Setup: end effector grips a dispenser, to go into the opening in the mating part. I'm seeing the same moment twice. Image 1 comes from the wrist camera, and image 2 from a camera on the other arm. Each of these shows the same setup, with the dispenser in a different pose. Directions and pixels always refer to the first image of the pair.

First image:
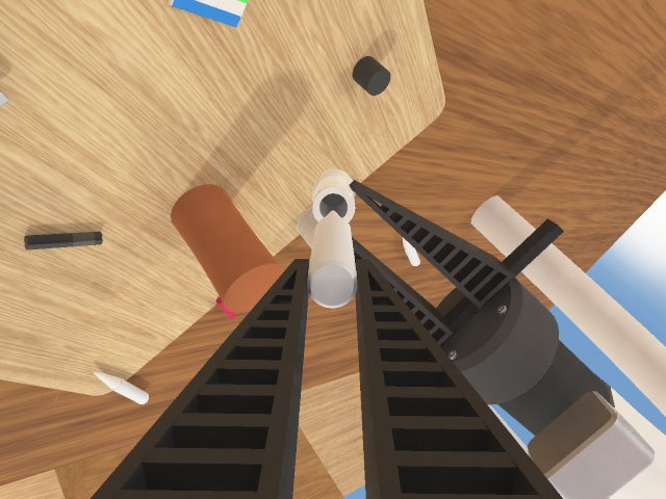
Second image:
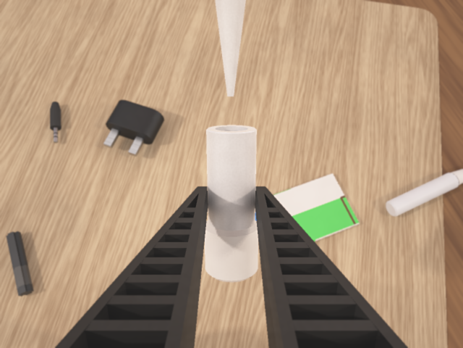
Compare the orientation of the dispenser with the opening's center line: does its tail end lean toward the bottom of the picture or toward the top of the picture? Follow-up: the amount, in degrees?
0°
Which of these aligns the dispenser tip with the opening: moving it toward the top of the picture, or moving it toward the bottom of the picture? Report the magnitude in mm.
up, 0.3 mm
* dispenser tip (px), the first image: (333, 213)
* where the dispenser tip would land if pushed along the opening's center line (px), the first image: (333, 208)
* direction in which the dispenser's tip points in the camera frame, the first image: [0.00, -0.25, 0.97]
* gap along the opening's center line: 11.9 mm

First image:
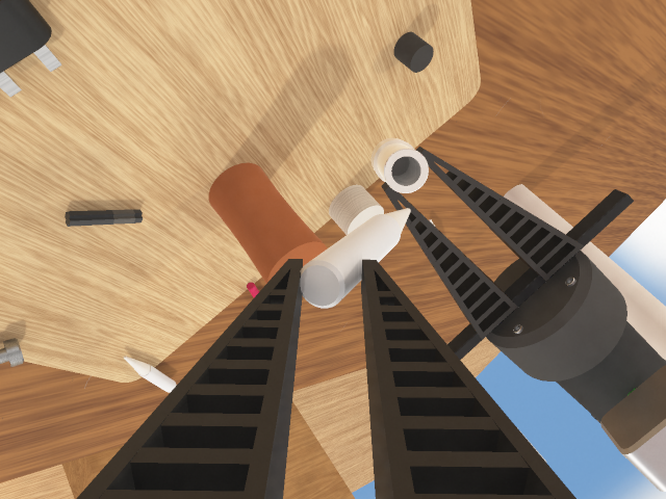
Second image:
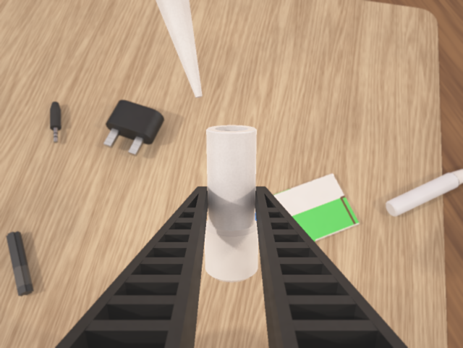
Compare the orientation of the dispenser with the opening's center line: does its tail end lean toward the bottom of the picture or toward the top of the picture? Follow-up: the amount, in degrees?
down, 1°
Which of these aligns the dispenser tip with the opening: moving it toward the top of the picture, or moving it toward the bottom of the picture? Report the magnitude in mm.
up, 14.7 mm
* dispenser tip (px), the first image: (407, 210)
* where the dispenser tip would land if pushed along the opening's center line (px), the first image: (403, 205)
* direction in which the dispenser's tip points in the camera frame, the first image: [0.36, -0.26, 0.90]
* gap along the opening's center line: 12.3 mm
